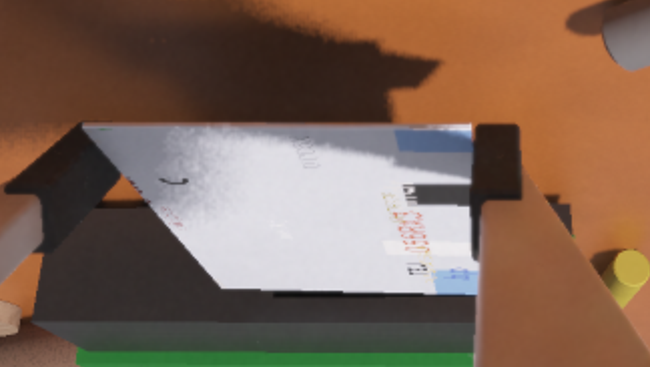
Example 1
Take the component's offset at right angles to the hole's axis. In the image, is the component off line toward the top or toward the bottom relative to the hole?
Toward the bottom

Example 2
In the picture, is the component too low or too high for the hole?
It's too low in the picture.

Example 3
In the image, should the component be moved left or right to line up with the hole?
Right

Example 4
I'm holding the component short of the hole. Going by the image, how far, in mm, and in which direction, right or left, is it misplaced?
8.2 mm, left

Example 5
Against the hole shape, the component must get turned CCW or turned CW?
CCW

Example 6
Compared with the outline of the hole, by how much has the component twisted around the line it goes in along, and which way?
Clockwise, 2°.

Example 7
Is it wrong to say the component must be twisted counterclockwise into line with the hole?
No

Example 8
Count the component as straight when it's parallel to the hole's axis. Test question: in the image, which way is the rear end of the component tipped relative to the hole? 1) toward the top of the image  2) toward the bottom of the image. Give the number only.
1

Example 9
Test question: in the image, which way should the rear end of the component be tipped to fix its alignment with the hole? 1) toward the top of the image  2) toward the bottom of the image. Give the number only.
2
